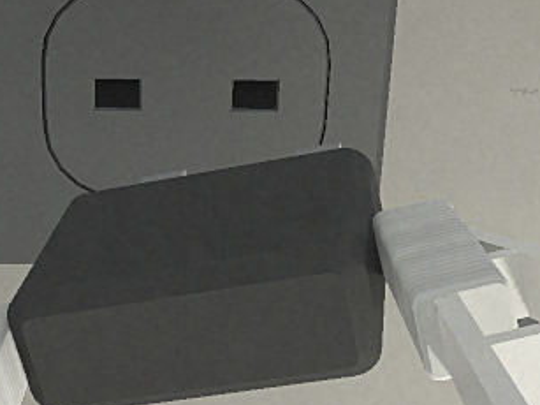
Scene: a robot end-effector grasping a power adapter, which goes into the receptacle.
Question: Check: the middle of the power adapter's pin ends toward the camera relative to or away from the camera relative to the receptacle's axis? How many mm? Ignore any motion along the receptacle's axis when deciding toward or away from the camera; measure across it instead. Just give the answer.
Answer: away, 1.1 mm
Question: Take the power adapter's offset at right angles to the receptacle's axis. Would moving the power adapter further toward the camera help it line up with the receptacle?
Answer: Yes
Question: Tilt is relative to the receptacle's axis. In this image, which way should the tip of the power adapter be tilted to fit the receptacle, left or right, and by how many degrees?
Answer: Left, 11 degrees
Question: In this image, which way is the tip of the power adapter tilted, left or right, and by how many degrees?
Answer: Right, 11 degrees
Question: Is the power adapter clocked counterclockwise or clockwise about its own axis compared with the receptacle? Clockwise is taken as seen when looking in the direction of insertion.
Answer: counterclockwise
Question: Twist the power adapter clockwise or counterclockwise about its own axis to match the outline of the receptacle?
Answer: clockwise
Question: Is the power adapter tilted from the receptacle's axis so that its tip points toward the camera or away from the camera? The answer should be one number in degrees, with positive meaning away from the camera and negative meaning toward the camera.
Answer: 3
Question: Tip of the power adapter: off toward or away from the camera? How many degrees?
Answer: Away, 3°
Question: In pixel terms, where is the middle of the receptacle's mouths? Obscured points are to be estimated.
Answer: [186, 95]
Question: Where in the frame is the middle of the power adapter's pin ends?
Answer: [242, 171]
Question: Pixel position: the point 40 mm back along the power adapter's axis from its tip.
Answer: [200, 302]
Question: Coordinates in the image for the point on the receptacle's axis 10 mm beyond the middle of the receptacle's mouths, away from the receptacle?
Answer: [188, 117]
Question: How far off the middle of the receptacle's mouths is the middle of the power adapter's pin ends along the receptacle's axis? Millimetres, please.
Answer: 31.2 mm
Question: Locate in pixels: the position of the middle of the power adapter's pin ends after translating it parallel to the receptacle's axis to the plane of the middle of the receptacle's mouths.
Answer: [227, 94]
